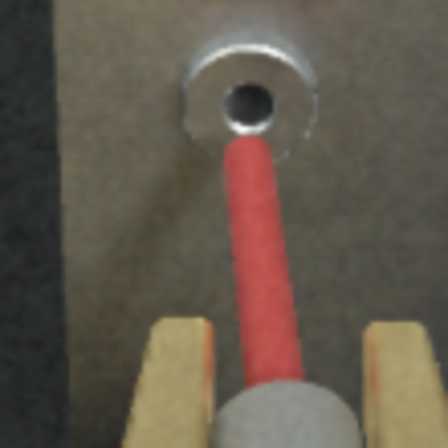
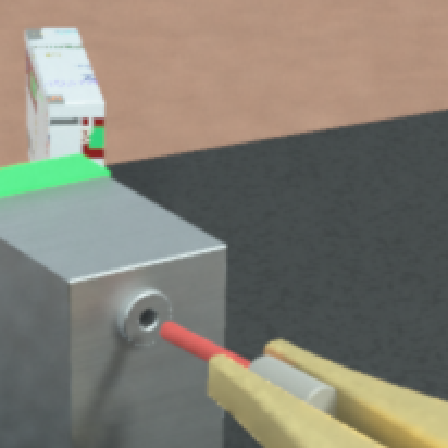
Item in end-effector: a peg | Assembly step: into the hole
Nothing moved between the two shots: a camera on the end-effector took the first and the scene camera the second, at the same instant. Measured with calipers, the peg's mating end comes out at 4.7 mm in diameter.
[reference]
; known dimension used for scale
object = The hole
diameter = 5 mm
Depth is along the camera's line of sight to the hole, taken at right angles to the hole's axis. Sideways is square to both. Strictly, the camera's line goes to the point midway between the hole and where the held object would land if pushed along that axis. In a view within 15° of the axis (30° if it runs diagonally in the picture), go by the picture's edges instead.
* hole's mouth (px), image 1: (249, 108)
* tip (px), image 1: (247, 157)
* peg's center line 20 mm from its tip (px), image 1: (265, 301)
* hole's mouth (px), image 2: (148, 319)
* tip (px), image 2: (167, 330)
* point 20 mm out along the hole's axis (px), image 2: (193, 347)
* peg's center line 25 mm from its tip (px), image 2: (233, 364)
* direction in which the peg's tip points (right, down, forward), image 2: [-0.70, -0.38, 0.61]
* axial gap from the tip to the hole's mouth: 8 mm
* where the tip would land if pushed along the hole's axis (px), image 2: (148, 318)
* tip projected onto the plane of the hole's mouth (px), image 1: (249, 106)

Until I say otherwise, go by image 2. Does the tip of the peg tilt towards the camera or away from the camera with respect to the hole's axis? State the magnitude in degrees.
4° towards

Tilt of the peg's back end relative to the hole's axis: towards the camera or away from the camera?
away

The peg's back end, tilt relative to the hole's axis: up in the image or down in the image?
up

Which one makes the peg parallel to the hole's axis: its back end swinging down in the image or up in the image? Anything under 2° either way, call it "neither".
down
